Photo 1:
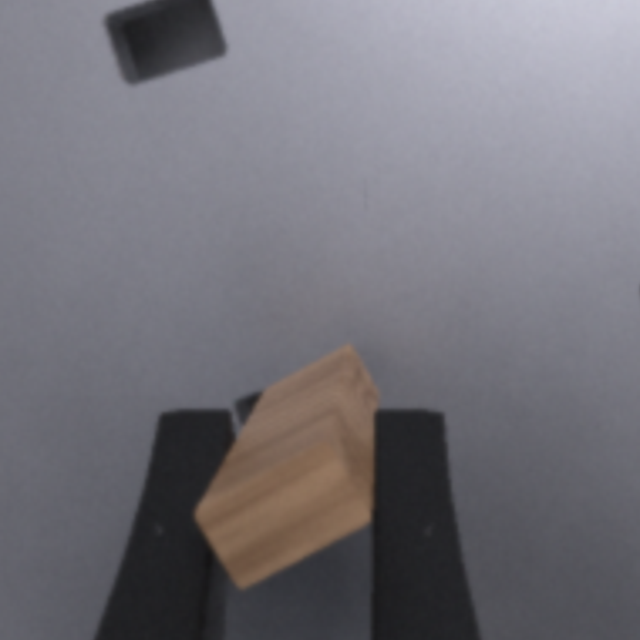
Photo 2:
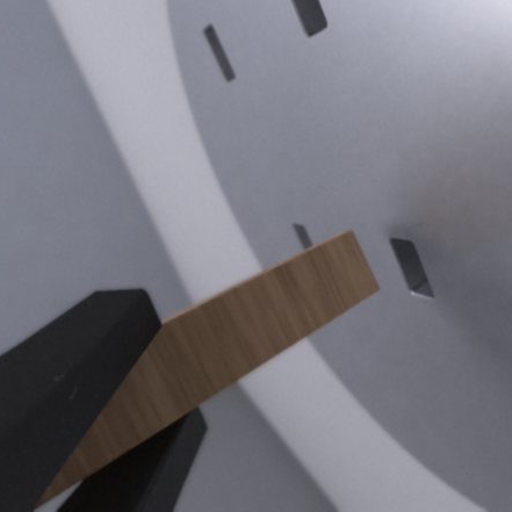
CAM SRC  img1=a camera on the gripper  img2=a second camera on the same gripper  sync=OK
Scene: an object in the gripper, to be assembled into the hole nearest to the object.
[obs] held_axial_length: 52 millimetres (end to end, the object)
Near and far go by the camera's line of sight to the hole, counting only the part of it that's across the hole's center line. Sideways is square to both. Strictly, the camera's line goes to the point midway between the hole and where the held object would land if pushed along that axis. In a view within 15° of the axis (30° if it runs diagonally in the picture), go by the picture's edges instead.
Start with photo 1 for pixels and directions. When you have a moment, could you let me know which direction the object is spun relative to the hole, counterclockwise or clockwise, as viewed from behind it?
Counterclockwise

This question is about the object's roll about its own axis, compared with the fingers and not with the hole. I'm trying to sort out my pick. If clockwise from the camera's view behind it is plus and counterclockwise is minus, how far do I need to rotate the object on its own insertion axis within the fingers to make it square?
29°

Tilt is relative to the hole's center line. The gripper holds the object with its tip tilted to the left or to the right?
The tip is tilted to the left.

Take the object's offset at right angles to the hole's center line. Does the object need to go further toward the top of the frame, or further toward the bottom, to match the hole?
Further toward the bottom

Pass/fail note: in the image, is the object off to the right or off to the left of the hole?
Off to the right

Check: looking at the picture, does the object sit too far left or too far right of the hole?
Too far right

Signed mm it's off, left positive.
-4.7 mm
